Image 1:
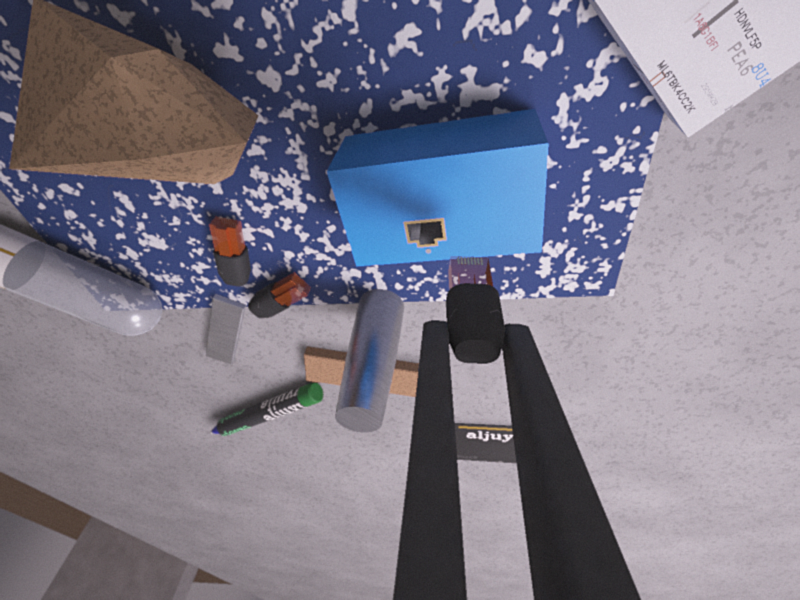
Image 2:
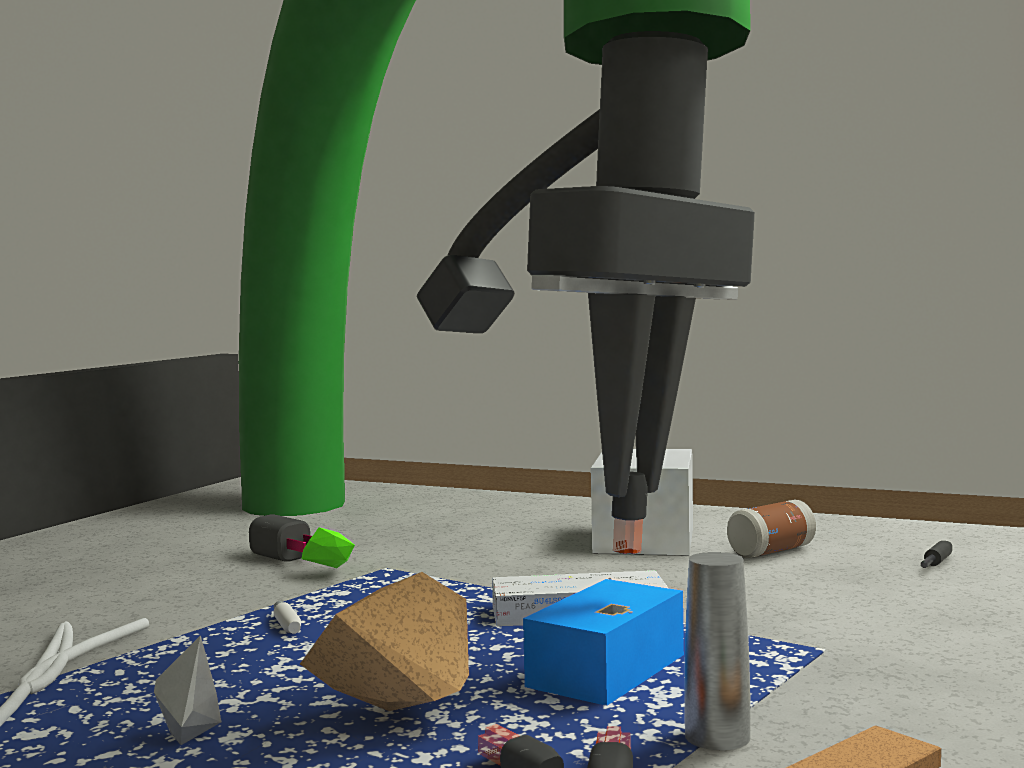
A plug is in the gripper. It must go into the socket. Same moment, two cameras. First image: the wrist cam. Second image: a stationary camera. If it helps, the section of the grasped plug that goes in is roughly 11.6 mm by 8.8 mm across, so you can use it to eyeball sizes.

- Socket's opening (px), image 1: (425, 231)
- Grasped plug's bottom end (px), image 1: (468, 264)
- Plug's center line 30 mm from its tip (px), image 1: (476, 339)
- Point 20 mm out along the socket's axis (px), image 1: (421, 265)
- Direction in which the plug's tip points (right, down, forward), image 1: [0.04, -0.71, 0.70]
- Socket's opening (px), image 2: (612, 609)
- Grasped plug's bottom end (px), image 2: (627, 551)
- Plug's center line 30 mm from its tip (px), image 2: (630, 483)
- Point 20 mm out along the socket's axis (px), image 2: (611, 563)
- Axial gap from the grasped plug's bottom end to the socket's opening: 0.0221 m
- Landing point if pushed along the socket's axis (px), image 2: (627, 600)
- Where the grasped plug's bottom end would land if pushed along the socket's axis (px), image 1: (467, 225)

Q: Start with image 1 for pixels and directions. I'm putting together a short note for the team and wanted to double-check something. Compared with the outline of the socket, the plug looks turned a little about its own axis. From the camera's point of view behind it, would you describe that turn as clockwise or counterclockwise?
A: Clockwise

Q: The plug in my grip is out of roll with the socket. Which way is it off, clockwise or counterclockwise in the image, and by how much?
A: Clockwise, by 11°.

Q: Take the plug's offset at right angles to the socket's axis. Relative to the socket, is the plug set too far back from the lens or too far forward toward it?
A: Too far forward toward the lens, 3.0 mm.

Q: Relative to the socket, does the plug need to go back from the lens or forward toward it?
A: Back from the lens, 3.0 mm.

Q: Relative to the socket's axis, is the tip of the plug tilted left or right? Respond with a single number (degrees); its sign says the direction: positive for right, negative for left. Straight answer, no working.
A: -4

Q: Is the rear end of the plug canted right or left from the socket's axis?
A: Right

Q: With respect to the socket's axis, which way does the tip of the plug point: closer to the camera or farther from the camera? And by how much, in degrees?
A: Closer, 2 degrees

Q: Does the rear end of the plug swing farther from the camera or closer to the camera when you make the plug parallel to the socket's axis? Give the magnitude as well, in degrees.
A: Closer, 2 degrees

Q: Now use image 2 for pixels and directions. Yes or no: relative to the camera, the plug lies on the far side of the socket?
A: Yes
